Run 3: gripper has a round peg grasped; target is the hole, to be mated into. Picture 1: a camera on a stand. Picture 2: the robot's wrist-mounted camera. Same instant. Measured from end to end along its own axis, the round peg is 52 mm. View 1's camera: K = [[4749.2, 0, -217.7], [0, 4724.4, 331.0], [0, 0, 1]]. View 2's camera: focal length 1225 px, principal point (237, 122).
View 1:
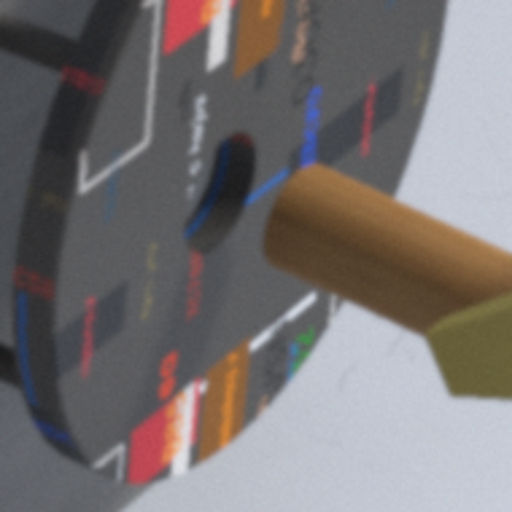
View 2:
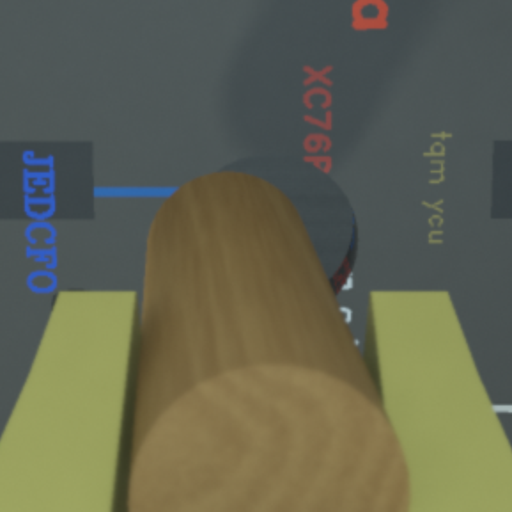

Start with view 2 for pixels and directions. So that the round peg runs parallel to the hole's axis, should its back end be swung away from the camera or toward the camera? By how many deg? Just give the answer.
0.8° away

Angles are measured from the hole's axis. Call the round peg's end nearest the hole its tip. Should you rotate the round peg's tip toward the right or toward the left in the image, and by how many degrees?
Toward the right, 3.8°

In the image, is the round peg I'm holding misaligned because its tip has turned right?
No

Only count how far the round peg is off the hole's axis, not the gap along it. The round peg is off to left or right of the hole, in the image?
Left

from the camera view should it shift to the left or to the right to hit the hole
to the right

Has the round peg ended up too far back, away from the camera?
No

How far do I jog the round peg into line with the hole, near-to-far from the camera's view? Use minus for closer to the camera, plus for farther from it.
+1.7 mm
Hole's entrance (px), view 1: (220, 193)
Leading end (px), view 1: (296, 215)
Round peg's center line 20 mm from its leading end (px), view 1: (414, 270)
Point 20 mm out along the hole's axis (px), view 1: (342, 242)
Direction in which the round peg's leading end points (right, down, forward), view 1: [-0.76, -0.40, 0.52]
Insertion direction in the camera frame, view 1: [-0.80, -0.36, 0.49]
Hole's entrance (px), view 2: (270, 240)
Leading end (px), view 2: (227, 250)
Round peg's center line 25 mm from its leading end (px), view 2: (242, 336)
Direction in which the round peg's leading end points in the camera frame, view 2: [-0.05, -0.16, 0.99]
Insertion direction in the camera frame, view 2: [0.01, -0.18, 0.98]
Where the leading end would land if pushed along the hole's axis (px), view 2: (229, 224)
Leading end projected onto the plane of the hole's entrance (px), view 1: (236, 191)

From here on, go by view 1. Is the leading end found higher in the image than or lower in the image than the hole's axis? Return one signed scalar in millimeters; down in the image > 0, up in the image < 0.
-1.1

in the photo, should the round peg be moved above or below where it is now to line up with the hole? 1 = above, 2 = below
2
